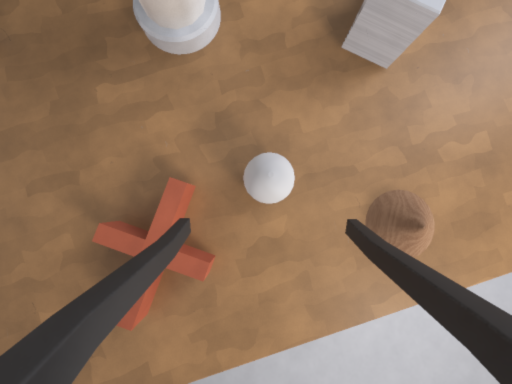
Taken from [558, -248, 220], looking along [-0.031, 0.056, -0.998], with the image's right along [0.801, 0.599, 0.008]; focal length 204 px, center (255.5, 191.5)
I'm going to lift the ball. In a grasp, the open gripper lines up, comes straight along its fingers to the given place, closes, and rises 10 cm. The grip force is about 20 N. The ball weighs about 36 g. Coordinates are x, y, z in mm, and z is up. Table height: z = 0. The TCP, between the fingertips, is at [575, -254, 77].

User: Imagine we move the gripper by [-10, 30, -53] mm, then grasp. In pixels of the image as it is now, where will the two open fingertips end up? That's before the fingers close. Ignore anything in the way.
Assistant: [218, 188] and [330, 189]

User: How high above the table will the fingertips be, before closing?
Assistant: 24 mm

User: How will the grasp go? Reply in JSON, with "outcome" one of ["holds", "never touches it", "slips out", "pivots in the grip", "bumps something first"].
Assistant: {"outcome": "holds"}

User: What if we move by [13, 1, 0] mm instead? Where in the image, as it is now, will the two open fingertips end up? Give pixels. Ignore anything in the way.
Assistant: [206, 235] and [362, 236]

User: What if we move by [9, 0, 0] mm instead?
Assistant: [200, 233] and [356, 234]

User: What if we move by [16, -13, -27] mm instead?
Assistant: [206, 246] and [338, 247]

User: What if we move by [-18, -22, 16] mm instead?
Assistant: [137, 239] and [313, 240]

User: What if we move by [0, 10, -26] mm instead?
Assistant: [207, 212] and [338, 213]

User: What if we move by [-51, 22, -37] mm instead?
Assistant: [172, 166] and [294, 167]

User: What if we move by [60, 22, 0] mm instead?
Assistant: [279, 252] and [435, 253]

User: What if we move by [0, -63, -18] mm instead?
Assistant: [147, 289] and [288, 290]
